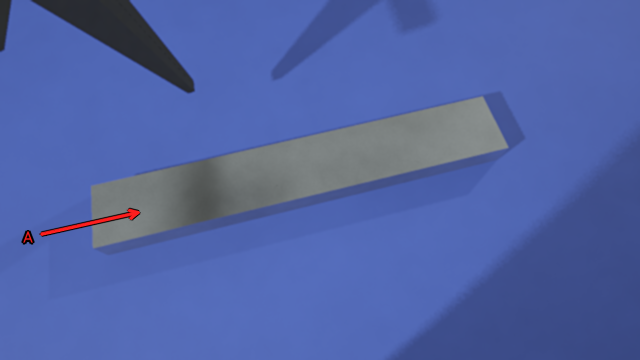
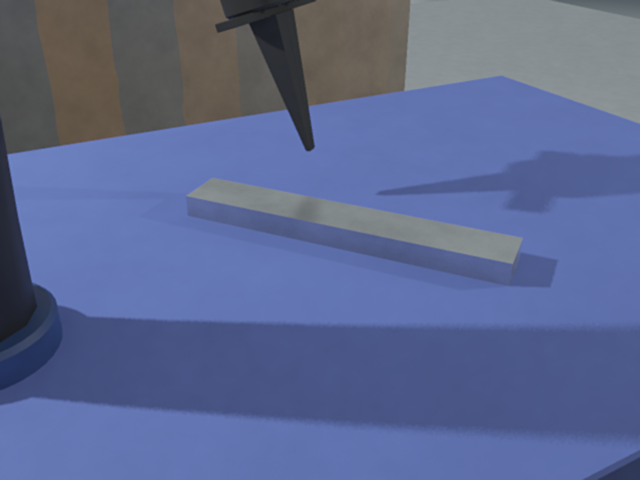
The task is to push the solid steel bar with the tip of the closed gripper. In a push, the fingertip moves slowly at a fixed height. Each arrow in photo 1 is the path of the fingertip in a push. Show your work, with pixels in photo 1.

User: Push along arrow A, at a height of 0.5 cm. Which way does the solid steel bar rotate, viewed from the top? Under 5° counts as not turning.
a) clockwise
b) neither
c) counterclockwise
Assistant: Center of mass: [303, 172]
Path: [41, 234] to [137, 212]
Looking along the push, its line passes 0.1 cm right of the center of mass.
That leaves almost no lever to turn it.
Answer: b
